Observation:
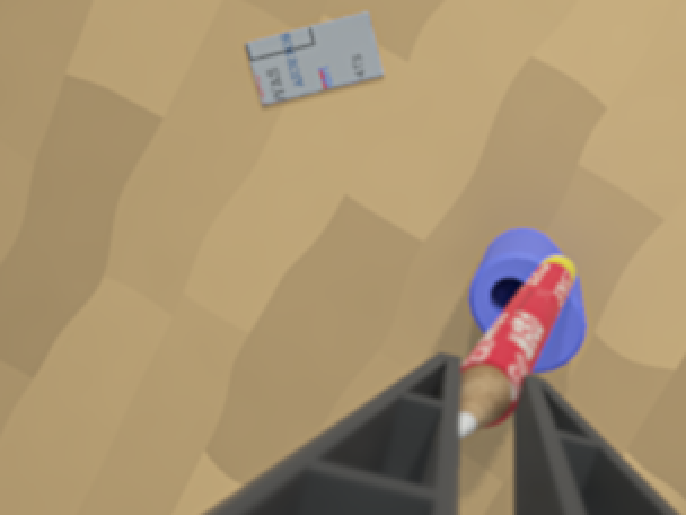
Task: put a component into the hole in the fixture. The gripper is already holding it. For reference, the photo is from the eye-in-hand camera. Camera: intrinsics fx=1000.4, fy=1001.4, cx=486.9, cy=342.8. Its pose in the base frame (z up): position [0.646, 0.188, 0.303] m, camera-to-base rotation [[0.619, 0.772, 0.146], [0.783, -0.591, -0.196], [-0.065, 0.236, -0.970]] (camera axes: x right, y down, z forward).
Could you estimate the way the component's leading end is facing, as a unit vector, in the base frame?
[0.08, 0.05, -1.00]

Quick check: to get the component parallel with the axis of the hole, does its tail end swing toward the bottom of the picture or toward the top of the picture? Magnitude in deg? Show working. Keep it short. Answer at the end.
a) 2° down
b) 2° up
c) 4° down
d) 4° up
Leading end at (557, 273)
50 mm back along its center line: (536, 307)
If it were straight, that would be at (557, 314)
The difference has a component of 6.5 px toward the top of the picture
At about 4.75 px/mm, that's 6.5 / 4.75 = 1.4 mm
Its tail end leans asin(1.4 / 50) = 2° that way, so its leading end points toward the bottom of the picture
Answer: a

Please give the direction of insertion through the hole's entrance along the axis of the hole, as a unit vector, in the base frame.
[0.00, 0.00, -1.00]

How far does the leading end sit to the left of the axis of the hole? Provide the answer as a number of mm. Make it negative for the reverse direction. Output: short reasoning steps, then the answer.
Leading end at (557, 273), hole at (509, 296)
Gap along the axis ≈ 0.5 mm
Pushed straight in, it lands at (557, 273)
Its miss has a component of 47.2 px to the right
Scale that way ≈ 3.9 px/mm
Offset = 47.2 / 3.9 = 12.1 mm
Answer: -12.1

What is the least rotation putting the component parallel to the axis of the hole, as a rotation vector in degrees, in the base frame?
[-3, 4, 0]

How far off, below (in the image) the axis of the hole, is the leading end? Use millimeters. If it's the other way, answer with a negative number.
-6.3

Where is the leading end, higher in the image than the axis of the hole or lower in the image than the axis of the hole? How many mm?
6.3 mm higher

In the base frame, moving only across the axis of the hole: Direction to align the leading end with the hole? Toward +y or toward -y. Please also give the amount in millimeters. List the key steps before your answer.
Move to the right ≈ -12.1 mm, along [0.62, 0.78, 0.00]
Move toward the bottom of the picture ≈ 6.3 mm, along [0.78, -0.62, 0.00]
y: -12.1 × 0.78 + 6.3 × -0.62 = -13.3 mm
Answer: 13.3 mm -y

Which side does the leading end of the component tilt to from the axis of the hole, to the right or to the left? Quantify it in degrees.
5° right

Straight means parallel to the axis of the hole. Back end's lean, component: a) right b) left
b
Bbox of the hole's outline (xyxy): [489, 276, 530, 317]
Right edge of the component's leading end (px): (572, 274)
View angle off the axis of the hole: 11°
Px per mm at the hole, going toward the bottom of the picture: 3.8
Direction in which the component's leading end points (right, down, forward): [0.15, -0.21, 0.97]
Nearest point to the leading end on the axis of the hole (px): (509, 297)
